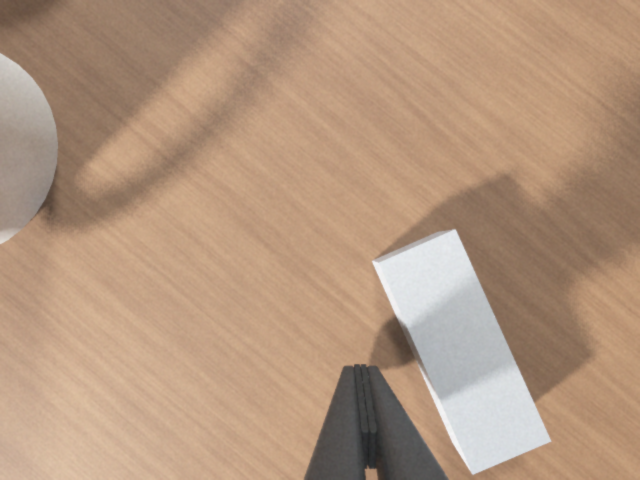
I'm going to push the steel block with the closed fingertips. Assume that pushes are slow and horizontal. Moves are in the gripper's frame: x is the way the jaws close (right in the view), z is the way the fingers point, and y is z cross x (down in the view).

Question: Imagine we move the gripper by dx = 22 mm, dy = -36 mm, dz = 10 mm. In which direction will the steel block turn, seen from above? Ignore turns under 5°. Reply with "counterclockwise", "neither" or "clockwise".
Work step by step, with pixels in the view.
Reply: The push goes from (359, 379) to (424, 269).
In the view, it goes mostly up.
The center of mass is at (453, 343).
The push's line passes left of the center of mass.
Pushing up, left of the center of mass, turns it clockwise.
Answer: clockwise

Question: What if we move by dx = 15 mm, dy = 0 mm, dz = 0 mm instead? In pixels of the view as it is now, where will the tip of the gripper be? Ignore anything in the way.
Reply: (404, 379)

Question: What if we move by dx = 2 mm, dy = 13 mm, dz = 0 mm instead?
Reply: (363, 413)

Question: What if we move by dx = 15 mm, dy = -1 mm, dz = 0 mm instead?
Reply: (404, 378)
